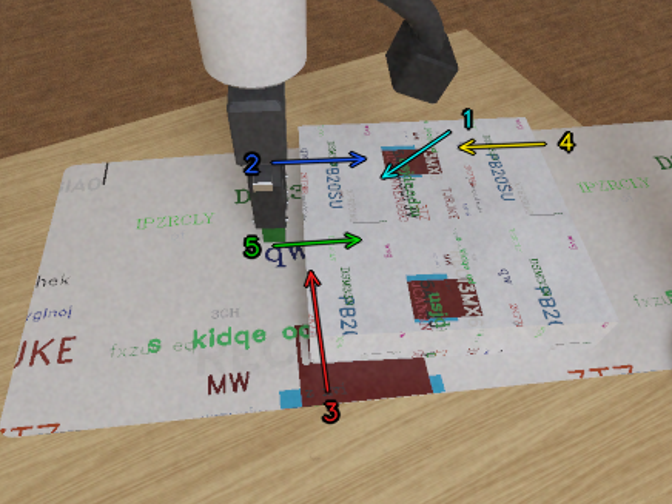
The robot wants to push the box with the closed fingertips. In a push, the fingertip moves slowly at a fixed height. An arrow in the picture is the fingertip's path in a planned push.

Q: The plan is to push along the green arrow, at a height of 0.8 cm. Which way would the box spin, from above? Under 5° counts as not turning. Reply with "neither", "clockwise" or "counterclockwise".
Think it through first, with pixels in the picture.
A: The push goes from (274, 245) to (359, 239).
In the picture, it goes mostly right.
The center of mass is at (430, 226). Projected to the push's height, it's at (427, 234).
The push's line passes through the center of mass.
Pushing right, through the center of mass, slides it with almost no turn.
Answer: neither
